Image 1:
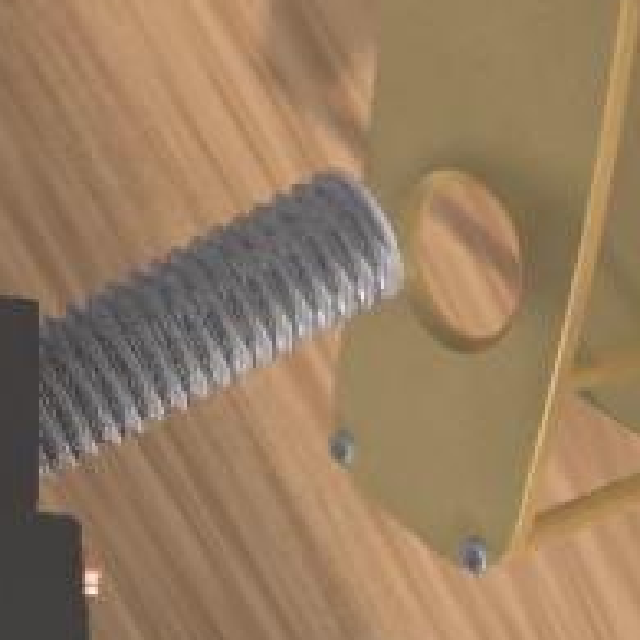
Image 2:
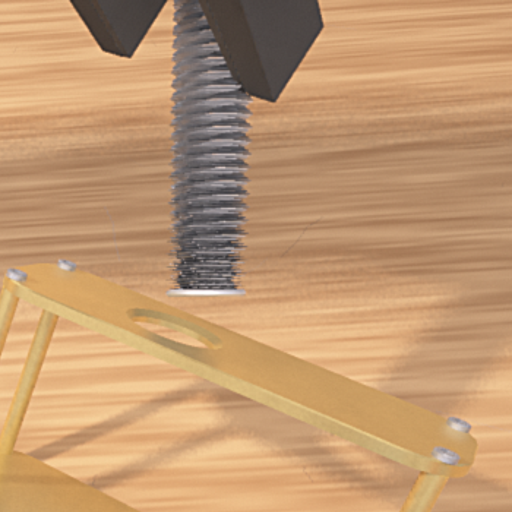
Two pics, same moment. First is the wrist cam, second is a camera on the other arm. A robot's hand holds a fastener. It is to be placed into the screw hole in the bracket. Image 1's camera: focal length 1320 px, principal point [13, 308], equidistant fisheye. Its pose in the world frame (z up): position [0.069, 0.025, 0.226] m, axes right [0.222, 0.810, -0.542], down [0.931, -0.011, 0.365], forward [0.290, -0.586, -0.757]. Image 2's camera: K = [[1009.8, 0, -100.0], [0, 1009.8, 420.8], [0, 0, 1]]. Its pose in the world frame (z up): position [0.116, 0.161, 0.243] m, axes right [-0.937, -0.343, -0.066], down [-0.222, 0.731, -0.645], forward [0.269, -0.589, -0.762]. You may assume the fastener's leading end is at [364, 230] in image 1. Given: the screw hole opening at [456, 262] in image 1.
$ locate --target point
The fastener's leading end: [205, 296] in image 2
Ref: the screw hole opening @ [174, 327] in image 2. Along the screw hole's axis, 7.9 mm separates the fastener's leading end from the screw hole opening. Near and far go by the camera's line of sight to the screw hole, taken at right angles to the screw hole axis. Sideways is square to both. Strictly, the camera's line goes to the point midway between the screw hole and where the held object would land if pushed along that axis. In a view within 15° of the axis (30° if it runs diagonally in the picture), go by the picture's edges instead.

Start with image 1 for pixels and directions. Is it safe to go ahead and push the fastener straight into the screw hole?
No. Tilt the fastener's rear end 16° toward the top of the picture and 17° nearer to the camera, pivoting on its tip. Move the fastener 7 mm toward the bottom of the picture and 8 mm nearer to the camera. Then slide it straight in.
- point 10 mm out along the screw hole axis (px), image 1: [400, 274]
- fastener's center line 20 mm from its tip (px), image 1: [239, 297]
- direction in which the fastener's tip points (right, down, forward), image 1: [0.89, -0.45, 0.11]
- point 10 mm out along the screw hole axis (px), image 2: [189, 289]
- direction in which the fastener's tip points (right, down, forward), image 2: [0.00, 0.99, 0.11]
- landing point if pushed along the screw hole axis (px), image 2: [193, 325]
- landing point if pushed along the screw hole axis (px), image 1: [408, 221]
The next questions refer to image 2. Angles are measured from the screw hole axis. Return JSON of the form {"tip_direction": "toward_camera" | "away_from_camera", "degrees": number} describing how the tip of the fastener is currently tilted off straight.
{"tip_direction": "toward_camera", "degrees": 12}
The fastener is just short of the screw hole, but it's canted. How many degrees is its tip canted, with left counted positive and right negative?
-20°
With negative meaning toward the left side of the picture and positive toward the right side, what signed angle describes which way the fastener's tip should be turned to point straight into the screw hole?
-20°
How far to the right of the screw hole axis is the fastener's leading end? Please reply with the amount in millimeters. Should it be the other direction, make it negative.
4
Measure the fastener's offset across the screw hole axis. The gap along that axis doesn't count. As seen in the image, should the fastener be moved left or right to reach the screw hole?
Left
